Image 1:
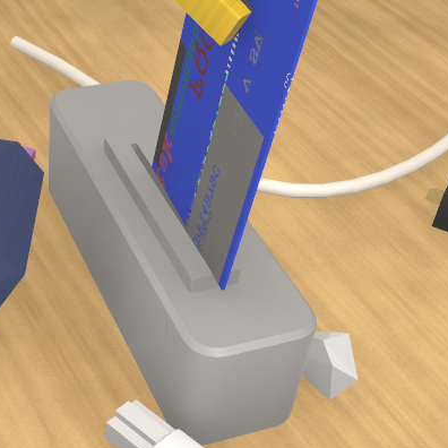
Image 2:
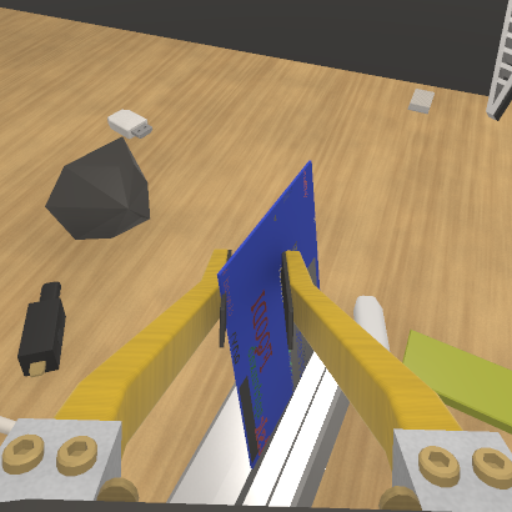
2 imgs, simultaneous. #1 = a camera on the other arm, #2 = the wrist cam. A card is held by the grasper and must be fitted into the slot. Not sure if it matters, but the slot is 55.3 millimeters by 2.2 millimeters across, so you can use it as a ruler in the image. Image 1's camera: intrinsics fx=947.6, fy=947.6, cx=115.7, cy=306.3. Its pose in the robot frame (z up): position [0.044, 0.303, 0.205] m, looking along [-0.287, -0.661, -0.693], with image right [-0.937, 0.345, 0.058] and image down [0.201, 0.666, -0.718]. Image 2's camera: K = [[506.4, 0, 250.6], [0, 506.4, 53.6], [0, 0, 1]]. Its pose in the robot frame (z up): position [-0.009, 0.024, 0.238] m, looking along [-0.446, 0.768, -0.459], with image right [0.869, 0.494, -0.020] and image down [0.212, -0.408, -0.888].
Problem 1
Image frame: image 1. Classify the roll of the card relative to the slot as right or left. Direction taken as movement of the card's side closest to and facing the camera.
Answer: left
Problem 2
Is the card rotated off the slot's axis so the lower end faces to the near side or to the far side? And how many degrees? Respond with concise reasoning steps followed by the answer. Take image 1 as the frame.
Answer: Lower end at (185, 224)
50 mm back along its center line: (229, 60)
If it were straight, that would be at (208, 61)
The difference has a component of 3.5 px to the far side
At about 2.09 px/mm, that's 3.5 / 2.09 = 1.7 mm
Its back end leans asin(1.7 / 50) = 2° that way, so its lower end points to the near side
Answer: near side, 2 degrees
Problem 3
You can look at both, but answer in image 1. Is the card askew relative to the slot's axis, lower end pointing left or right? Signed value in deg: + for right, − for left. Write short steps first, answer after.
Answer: Lower end at (185, 224)
50 mm back along its center line: (229, 60)
If it were straight, that would be at (208, 61)
The difference has a component of 20.6 px right
At about 4.2 px/mm, that's 20.6 / 4.2 = 4.9 mm
Its back end leans asin(4.9 / 50) = 6° that way, so its lower end points left
Answer: -6
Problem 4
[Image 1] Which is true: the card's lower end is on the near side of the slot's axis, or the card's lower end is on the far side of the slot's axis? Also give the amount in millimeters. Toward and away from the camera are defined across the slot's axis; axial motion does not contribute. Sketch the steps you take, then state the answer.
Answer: Image 1: lower end at (185, 224), slot at (167, 197)
Image 2: lower end at (290, 394), slot at (273, 430)
Let g be the gap along the axis, d the offset away from image 1's camera, and s the offset to the right in image 1
s ≈ 5.9 mm
In image 1 it looks -6.8 mm out along the axis: 0.8 g + 0.6 d - 0.01 s = -6.8
In image 2 it looks 10.7 mm out along the axis: 0.44 g - 0.52 d + 0.73 s = 10.7
Solving: g = 0.5 mm, d = -11.9 mm
Answer: near side, 11.9 mm
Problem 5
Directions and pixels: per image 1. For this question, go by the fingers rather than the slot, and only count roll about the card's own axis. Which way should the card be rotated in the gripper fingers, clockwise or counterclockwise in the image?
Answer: Counterclockwise
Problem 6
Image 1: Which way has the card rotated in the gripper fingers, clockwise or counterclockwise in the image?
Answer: Clockwise
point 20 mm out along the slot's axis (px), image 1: (175, 138)
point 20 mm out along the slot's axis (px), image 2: (273, 397)
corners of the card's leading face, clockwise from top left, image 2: (319, 337), (321, 338), (255, 465), (252, 464)
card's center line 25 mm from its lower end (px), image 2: (285, 348)
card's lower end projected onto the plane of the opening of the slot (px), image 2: (290, 395)
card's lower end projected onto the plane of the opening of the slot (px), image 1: (185, 226)
